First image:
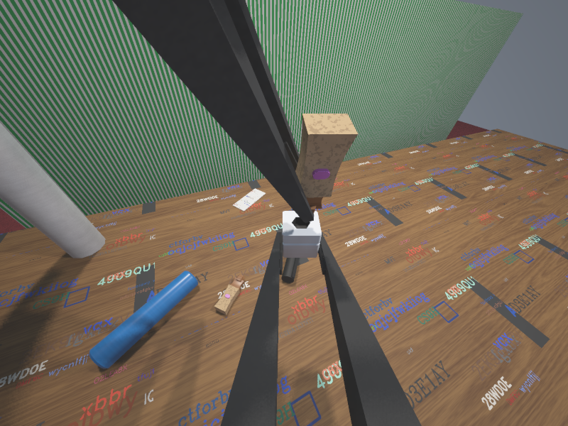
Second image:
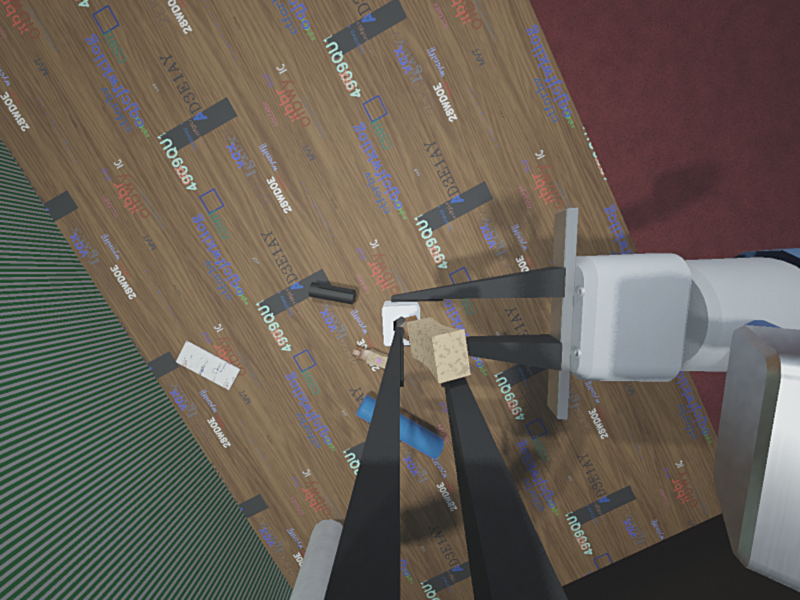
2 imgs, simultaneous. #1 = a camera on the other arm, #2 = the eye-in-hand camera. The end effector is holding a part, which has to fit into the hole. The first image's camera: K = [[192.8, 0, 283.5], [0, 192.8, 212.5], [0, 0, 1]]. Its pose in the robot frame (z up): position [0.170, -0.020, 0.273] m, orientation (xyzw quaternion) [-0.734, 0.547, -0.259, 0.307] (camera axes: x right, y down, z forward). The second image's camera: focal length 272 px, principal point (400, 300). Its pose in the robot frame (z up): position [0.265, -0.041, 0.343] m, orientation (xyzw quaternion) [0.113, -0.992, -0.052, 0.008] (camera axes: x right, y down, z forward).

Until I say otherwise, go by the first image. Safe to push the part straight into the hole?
Not yet. Tilt the part's rear end 5 degrees left and 13 degrees away from the camera, pivoting on its leading end. Roll it 6 degrees clockwise, as seen from its rear end. Move the part 1.7 mm left and 4.0 mm away from the camera. Then guide it straight in.
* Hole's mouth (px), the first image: (301, 222)
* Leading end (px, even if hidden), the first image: (304, 211)
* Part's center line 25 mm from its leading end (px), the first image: (313, 180)
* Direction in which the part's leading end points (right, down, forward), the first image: [-0.06, 0.55, 0.83]
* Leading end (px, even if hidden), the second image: (409, 329)
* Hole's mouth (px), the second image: (401, 325)
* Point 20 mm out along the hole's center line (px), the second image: (402, 335)
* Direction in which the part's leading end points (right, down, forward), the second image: [-0.24, -0.07, 0.97]
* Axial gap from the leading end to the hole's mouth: 13.3 mm
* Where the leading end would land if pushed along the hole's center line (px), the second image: (408, 323)
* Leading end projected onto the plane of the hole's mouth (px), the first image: (303, 227)
